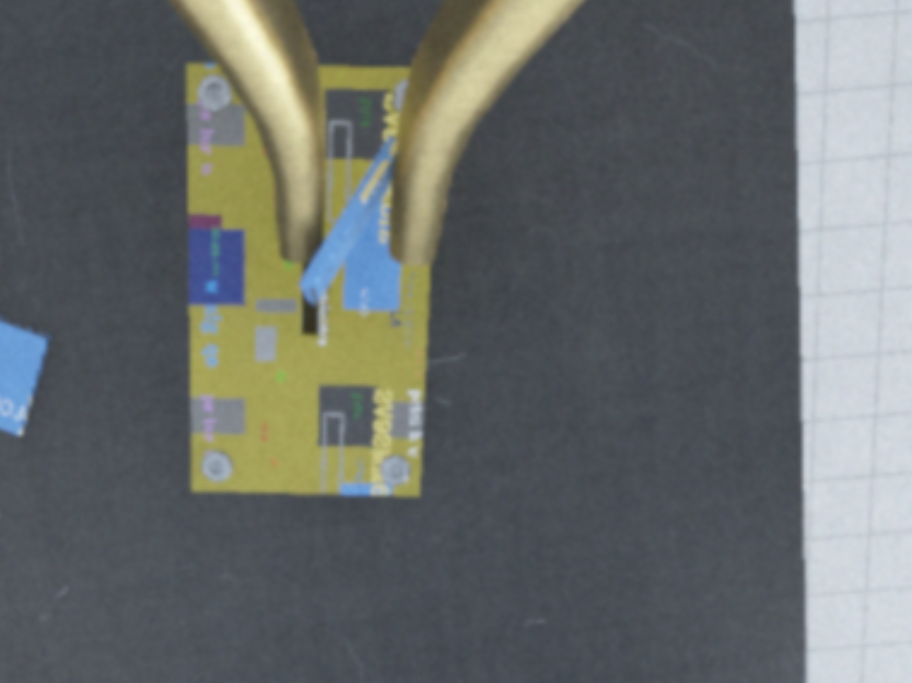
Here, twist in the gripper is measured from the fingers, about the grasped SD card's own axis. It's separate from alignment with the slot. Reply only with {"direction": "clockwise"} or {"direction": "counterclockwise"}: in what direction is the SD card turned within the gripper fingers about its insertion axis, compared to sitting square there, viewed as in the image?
{"direction": "clockwise"}
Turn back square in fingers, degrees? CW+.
-32°
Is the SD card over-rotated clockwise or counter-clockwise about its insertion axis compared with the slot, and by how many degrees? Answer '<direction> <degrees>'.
clockwise 32
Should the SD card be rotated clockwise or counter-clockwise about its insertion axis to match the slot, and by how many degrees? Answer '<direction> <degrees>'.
counter-clockwise 32
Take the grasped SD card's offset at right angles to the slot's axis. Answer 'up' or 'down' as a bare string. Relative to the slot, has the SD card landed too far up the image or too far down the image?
up
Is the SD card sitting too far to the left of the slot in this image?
No
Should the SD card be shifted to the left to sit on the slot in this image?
Yes
